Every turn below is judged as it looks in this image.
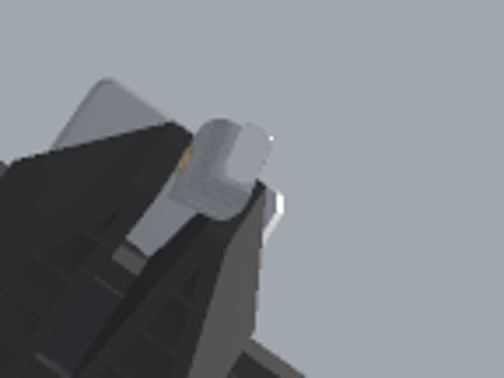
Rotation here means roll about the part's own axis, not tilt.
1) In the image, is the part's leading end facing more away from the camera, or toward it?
Toward

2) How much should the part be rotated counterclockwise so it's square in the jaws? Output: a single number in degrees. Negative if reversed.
-11

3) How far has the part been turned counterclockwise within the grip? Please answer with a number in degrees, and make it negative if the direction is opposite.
11
